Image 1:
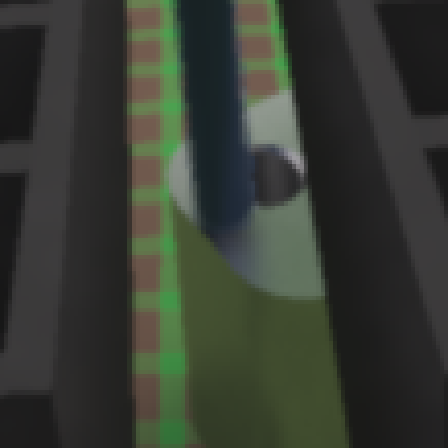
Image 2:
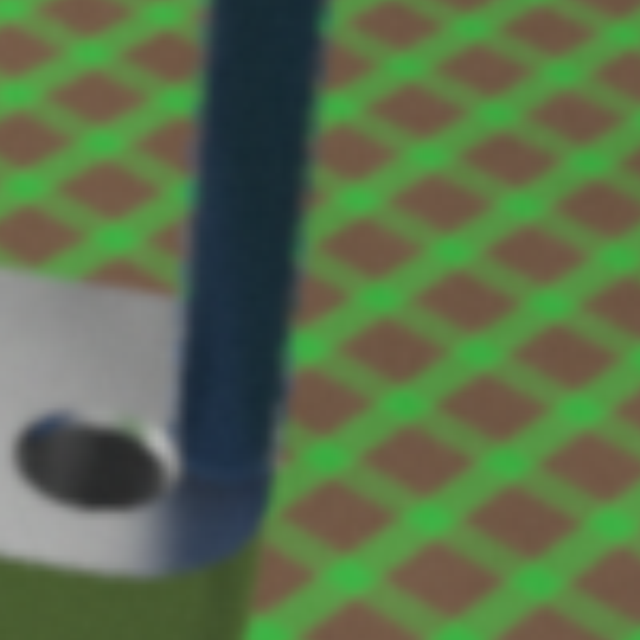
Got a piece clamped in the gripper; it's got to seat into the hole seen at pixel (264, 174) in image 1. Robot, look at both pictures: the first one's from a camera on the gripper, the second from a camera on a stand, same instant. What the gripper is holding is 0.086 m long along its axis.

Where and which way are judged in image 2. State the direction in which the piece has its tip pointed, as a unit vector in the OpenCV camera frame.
[-0.01, 0.67, 0.74]
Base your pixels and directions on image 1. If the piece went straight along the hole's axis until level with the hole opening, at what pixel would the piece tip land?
(225, 217)
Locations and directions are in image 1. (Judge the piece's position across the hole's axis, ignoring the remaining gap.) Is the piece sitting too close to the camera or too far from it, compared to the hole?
Too close
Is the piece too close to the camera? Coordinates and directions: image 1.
Yes.
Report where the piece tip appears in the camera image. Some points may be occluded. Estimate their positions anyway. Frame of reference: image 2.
(224, 446)
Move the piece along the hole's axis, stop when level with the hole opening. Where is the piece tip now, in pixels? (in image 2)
(223, 452)
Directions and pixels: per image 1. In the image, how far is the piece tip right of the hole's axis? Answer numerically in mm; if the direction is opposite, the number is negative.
-5.8
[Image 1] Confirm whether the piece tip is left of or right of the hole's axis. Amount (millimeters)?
5.8 mm left
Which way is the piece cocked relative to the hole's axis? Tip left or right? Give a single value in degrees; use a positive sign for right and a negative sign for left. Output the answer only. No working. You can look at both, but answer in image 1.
1
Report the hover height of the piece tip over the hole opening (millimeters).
0.6
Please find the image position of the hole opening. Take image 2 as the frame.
(95, 459)
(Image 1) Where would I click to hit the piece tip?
(224, 214)
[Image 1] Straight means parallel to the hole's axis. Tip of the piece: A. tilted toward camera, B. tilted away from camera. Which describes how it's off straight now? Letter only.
A
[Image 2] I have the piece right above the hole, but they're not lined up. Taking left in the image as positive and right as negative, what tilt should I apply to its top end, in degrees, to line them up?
-3°
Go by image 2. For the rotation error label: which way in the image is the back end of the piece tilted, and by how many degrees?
Left, 3°
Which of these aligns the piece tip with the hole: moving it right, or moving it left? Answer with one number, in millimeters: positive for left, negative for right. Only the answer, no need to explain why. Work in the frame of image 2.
9.2
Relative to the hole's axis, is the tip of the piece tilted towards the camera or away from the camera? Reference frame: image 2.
away
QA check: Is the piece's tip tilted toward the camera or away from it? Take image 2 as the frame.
The tip is tilted 6° away from the camera.
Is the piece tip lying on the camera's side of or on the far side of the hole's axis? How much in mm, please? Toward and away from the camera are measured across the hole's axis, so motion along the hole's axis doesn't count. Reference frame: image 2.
3.0 mm to the far side
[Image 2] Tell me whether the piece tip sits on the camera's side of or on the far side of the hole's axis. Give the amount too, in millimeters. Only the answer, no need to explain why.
3.0 mm to the far side
